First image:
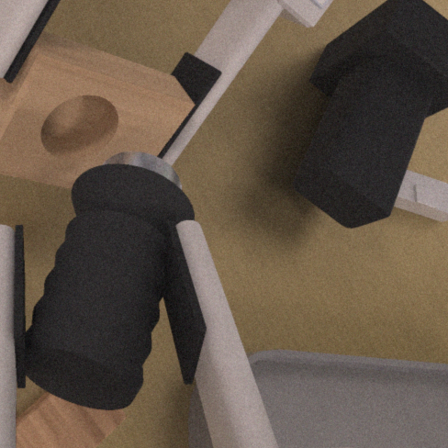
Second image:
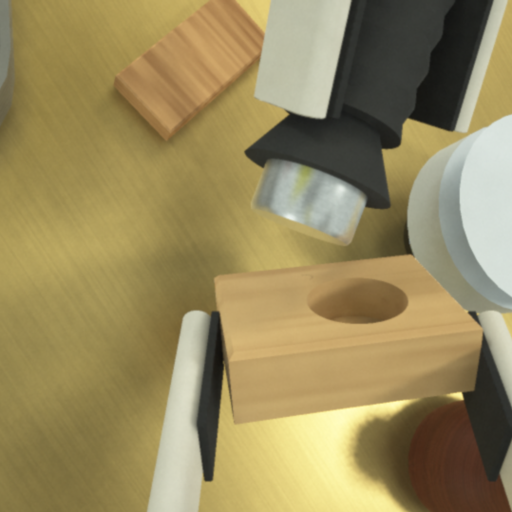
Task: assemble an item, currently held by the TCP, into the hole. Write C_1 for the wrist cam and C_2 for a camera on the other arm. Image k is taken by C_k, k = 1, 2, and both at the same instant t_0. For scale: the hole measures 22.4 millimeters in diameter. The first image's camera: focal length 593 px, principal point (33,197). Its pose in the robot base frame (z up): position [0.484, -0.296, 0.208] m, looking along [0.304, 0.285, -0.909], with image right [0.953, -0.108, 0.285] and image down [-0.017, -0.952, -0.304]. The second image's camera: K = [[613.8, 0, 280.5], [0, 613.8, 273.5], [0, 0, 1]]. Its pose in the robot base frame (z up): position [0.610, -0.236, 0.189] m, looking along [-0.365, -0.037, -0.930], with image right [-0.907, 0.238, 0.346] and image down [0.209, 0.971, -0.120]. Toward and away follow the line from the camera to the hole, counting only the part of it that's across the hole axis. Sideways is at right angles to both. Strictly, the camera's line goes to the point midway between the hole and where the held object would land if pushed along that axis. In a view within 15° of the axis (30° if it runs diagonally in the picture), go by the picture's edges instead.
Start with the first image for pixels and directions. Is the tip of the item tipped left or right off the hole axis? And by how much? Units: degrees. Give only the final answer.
32° right
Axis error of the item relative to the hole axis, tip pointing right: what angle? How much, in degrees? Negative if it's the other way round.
32
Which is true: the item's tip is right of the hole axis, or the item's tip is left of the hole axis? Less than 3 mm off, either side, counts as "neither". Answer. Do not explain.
Right
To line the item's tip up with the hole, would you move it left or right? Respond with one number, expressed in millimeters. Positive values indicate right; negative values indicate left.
-8
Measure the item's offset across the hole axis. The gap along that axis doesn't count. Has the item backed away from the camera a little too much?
Yes
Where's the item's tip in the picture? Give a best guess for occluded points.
(140,180)
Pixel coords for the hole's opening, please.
(80,129)
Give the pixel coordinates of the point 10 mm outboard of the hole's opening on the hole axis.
(90,151)
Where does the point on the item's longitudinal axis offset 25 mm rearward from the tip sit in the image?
(116,253)
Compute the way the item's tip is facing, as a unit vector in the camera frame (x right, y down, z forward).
[0.34, -0.72, 0.60]
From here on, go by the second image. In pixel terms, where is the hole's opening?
(356,299)
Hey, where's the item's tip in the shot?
(298,227)
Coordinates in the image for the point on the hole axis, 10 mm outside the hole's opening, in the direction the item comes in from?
(357,257)
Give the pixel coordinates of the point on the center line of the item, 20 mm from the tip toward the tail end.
(333,136)
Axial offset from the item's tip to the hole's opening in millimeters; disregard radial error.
18 mm
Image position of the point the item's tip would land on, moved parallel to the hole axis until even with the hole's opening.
(301,306)
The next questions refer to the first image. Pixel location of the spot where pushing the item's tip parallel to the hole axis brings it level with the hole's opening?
(117,137)
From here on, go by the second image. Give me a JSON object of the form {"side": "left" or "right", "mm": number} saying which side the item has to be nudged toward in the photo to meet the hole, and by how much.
{"side": "right", "mm": 12}
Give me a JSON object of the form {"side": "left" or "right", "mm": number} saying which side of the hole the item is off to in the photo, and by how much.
{"side": "left", "mm": 12}
